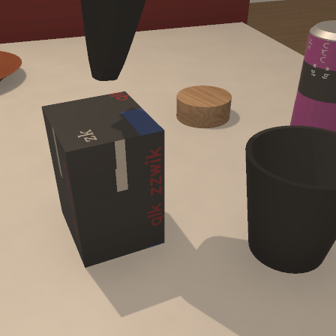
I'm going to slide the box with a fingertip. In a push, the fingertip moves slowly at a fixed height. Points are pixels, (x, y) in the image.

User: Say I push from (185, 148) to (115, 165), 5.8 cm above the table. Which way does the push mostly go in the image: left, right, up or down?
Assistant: left

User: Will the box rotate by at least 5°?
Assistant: No.
